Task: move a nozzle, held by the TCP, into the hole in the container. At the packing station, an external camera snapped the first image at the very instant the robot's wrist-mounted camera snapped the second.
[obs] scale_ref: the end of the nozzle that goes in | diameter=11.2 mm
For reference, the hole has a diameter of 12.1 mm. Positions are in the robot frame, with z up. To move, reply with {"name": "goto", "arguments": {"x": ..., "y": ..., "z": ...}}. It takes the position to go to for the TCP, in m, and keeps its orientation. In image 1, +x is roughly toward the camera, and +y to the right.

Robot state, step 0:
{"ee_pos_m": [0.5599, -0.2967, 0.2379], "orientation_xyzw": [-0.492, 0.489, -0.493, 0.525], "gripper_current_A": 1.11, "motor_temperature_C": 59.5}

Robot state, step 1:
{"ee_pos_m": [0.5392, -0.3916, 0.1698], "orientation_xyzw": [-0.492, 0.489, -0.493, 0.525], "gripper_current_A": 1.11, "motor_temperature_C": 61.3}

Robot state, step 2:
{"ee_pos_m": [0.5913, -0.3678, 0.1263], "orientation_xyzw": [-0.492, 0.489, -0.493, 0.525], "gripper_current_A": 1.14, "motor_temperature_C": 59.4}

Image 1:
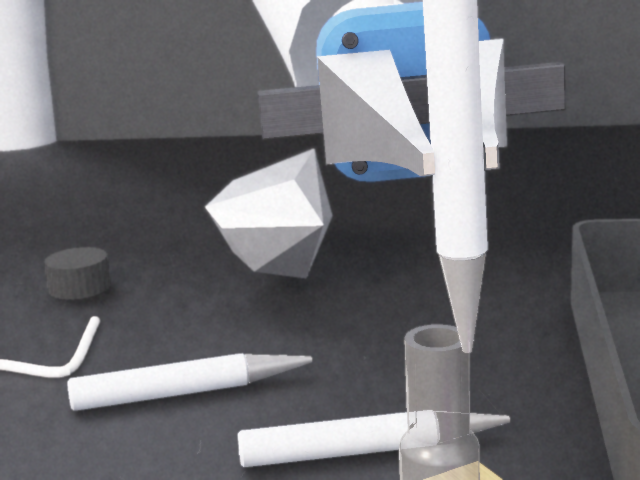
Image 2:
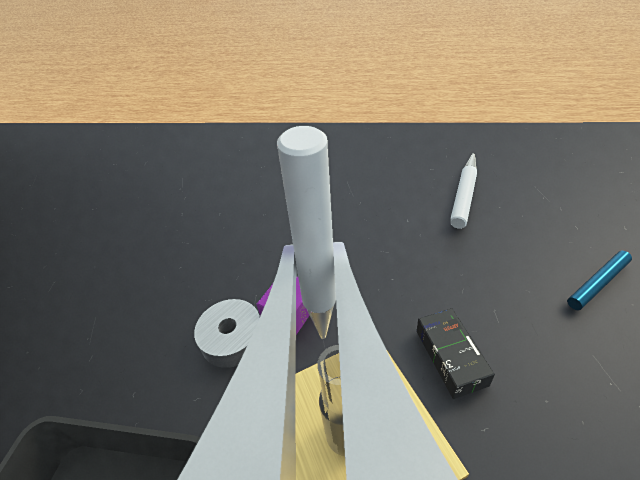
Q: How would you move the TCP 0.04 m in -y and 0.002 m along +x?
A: {"name": "goto", "arguments": {"x": 0.5933, "y": -0.4078, "z": 0.1263}}
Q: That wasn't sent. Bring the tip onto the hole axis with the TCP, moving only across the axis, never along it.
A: {"name": "goto", "arguments": {"x": 0.5796, "y": -0.3739, "z": 0.1263}}
